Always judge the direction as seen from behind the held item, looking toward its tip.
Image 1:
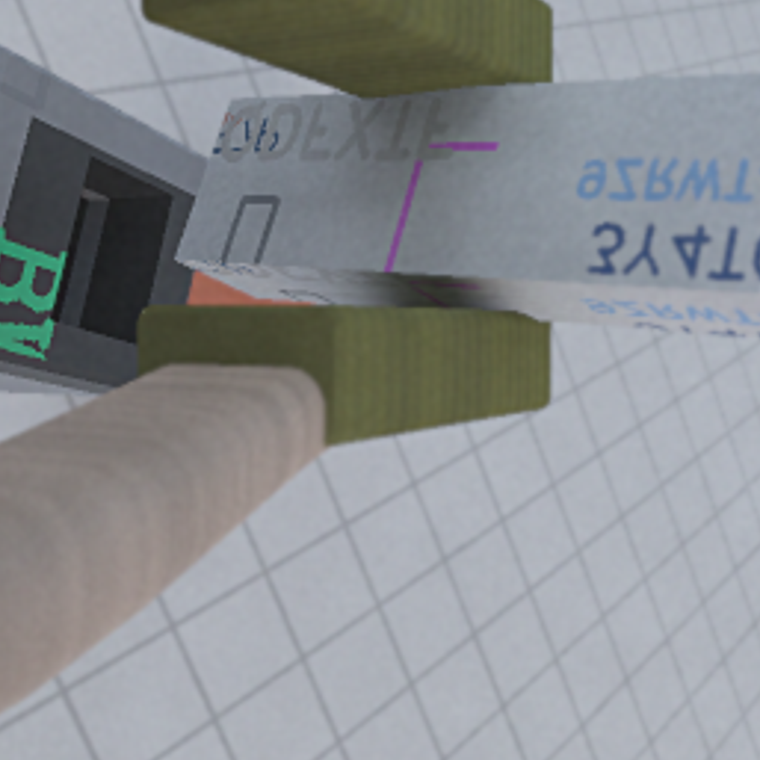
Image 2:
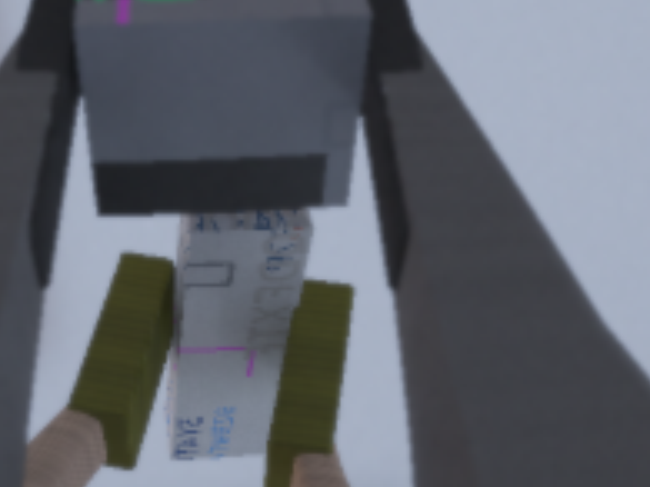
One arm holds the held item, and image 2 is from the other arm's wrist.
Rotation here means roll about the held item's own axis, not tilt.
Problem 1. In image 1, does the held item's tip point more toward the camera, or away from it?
Away

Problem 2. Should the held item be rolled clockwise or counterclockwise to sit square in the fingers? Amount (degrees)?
19° counterclockwise

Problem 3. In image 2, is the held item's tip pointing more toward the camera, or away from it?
Toward

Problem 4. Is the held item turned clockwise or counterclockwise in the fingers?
Clockwise
